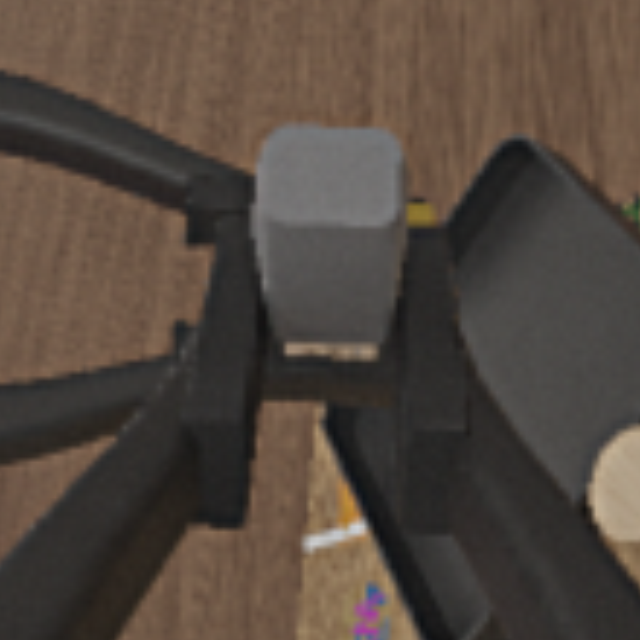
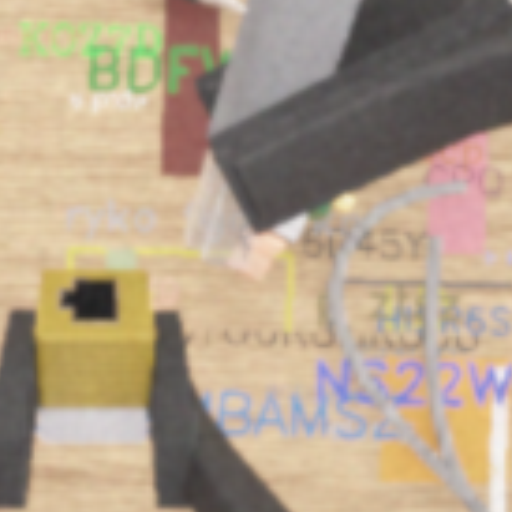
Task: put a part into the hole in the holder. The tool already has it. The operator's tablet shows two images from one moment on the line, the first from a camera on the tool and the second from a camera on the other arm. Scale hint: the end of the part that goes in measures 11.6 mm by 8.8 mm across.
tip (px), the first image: [331, 332]
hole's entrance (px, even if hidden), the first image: [370, 256]
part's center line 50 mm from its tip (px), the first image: [331, 196]
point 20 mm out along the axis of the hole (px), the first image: [376, 187]
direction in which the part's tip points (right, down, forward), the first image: [-0.01, 0.33, 0.94]
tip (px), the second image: [220, 247]
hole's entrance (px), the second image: [95, 299]
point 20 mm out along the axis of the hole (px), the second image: [97, 194]
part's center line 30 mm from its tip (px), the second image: [280, 59]
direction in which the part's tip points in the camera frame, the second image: [-0.21, 0.79, 0.58]
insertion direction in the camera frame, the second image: [-0.04, 0.81, 0.59]
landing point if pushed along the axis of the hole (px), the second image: [211, 320]
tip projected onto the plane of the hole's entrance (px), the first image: [330, 373]
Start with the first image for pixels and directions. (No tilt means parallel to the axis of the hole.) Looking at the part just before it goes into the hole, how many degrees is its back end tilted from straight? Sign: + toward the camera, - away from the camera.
+10°
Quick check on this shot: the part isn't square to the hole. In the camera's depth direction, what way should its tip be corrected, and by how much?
Toward the camera, 10°
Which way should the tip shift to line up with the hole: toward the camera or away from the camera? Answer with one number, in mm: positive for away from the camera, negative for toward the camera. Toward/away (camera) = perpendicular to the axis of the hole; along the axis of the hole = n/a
19
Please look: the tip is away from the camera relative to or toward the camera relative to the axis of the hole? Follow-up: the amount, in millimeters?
toward, 19 mm
